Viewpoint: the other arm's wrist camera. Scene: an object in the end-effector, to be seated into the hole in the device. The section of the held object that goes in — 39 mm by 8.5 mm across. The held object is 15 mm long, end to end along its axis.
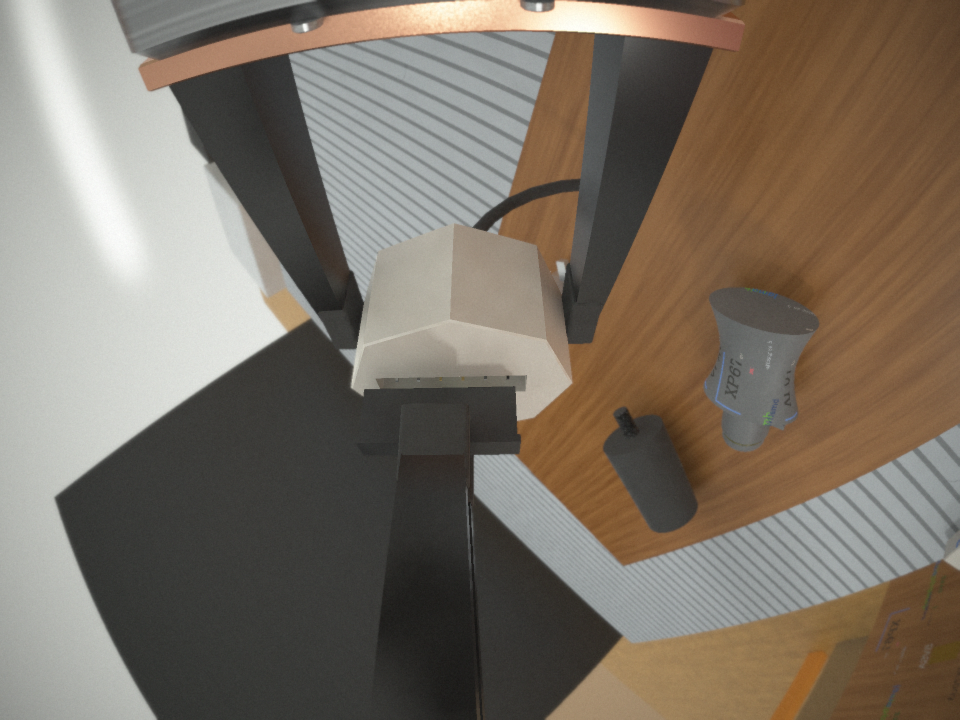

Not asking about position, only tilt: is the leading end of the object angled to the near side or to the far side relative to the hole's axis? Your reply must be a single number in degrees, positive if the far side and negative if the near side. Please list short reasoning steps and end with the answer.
Leading end at [440, 394]
10 mm back along its center line: [438, 430]
If it were straight, that would be at [438, 430]
The difference has a component of 0.0 px to the near side
At about 1.52 px/mm, that's 0.0 / 1.52 = 0.0 mm
Its back end leans asin(0.0 / 10) = 0° that way
Answer: 0
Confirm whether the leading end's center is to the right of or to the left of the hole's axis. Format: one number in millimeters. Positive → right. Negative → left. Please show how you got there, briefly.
Leading end at [440, 394], hole at [451, 385]
Gap along the axis ≈ 3.2 mm
Pushed straight in, it lands at [440, 384]
Its miss has a component of 11.0 px left
Scale that way ≈ 3.77 px/mm
Offset = 11.0 / 3.77 = 2.9 mm
Answer: -2.9
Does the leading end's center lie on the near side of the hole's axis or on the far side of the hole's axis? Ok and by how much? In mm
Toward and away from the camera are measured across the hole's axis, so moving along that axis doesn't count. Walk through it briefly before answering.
Leading end at [440, 394], hole at [451, 385]
Gap along the axis ≈ 3.2 mm
Pushed straight in, it lands at [440, 384]
Its miss has a component of 0.9 px to the near side
Scale that way ≈ 1.77 px/mm
Offset = 0.9 / 1.77 = 0.5 mm
Answer: 0.5 mm to the near side
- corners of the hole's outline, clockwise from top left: [375, 378], [527, 375], [525, 391], [382, 394]
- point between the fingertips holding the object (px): [440, 425]
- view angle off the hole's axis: 62°
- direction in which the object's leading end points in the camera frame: [0.00, -0.86, 0.52]
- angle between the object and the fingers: 0°
